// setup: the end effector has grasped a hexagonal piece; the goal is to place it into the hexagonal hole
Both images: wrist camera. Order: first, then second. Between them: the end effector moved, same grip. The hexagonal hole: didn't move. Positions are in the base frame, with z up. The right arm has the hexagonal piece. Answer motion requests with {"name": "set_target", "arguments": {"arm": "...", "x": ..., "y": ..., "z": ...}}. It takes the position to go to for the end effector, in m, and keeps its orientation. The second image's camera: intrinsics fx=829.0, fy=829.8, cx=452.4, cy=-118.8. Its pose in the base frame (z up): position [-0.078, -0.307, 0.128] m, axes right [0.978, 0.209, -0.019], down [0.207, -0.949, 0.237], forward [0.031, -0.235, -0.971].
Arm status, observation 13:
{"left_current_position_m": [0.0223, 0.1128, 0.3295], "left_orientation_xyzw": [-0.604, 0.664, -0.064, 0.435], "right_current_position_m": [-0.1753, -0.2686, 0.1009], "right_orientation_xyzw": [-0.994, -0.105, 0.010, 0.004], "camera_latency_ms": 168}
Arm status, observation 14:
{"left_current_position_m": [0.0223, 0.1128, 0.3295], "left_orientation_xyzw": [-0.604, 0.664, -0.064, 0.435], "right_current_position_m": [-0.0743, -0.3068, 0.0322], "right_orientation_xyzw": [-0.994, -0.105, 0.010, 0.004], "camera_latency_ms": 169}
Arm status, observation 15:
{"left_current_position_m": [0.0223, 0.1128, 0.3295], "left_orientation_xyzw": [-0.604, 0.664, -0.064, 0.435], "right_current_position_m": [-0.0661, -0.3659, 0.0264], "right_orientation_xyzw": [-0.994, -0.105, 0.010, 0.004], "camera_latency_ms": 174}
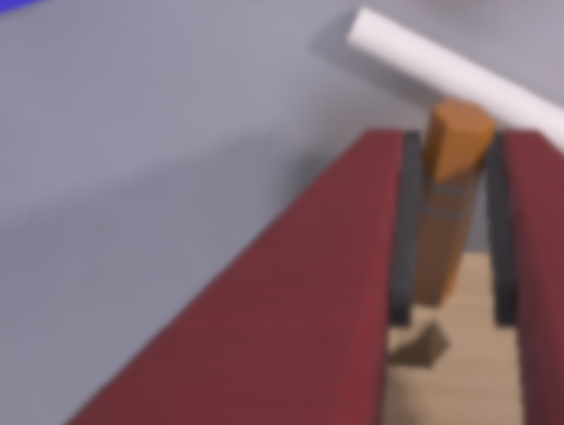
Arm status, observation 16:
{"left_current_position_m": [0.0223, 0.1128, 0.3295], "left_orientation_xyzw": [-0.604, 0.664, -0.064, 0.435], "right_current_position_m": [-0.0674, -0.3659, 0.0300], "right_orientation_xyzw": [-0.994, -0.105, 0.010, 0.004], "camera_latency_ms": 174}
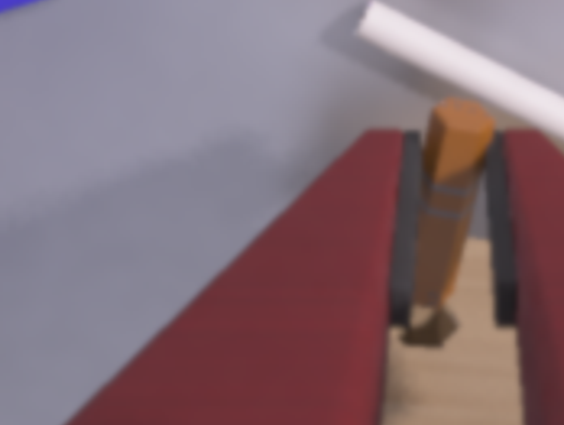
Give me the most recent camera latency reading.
174 ms
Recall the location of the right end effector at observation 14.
[-0.0743, -0.3068, 0.0322]
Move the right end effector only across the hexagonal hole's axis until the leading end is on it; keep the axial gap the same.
{"name": "set_target", "arguments": {"arm": "right", "x": -0.0669, "y": -0.3658, "z": 0.0278}}
